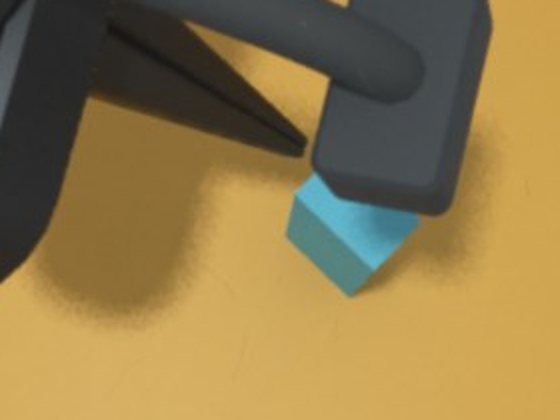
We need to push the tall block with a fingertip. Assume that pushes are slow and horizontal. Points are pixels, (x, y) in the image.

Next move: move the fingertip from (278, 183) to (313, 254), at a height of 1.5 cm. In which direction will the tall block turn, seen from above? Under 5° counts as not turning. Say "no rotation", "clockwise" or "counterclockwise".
counterclockwise

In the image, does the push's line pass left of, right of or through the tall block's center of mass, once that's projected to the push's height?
Left of it

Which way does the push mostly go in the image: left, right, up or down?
down
